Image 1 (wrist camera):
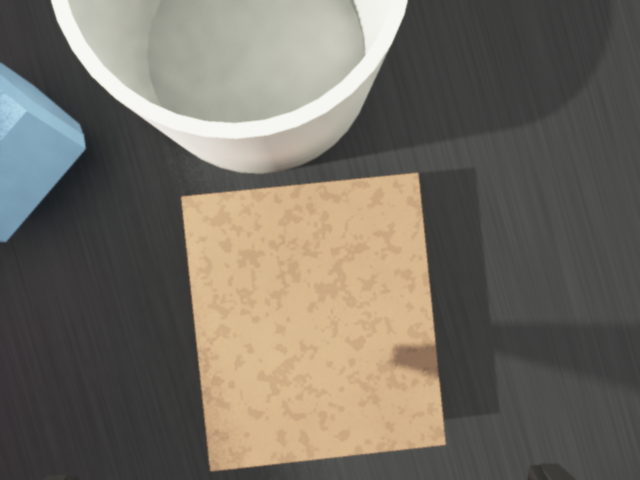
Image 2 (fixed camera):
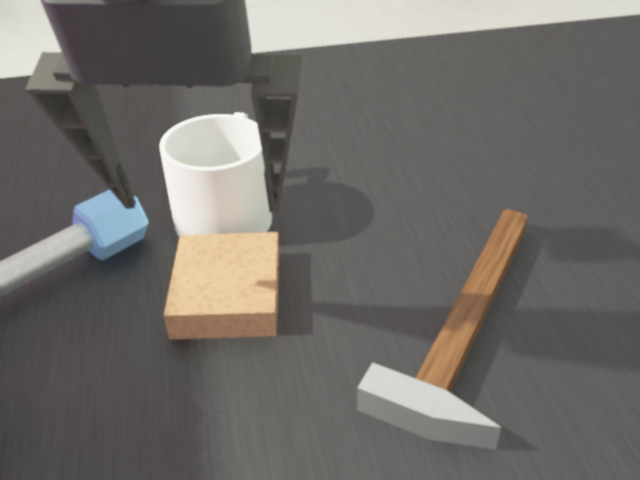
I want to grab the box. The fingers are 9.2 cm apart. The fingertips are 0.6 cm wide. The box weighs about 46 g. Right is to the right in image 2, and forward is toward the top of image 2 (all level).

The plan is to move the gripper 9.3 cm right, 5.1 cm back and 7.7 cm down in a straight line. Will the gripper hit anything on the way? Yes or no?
No
